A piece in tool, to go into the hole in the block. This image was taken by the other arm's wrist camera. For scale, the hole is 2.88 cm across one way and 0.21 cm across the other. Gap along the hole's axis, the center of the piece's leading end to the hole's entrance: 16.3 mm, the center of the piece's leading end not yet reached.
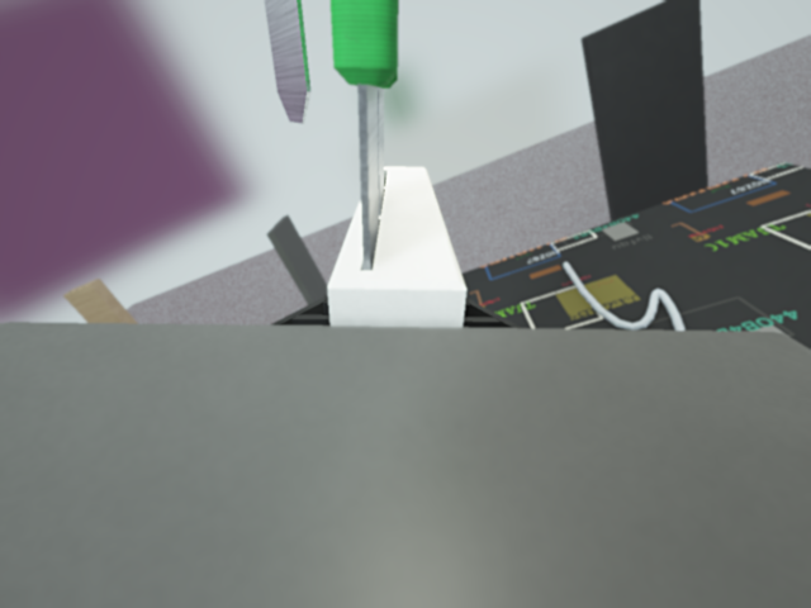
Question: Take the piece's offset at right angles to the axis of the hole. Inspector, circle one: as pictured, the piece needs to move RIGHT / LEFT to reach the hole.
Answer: Right
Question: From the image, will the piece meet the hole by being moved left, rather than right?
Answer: No
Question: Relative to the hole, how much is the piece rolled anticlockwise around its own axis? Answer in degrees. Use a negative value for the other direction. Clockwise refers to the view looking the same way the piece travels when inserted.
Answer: +31
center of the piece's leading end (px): (296, 122)
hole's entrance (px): (383, 177)
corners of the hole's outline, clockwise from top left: (382, 169), (388, 170), (385, 186), (378, 186)
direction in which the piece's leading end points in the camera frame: [0.02, 0.89, 0.46]
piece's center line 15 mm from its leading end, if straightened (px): (291, 63)
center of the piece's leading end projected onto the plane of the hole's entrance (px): (301, 179)
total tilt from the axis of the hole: 2°
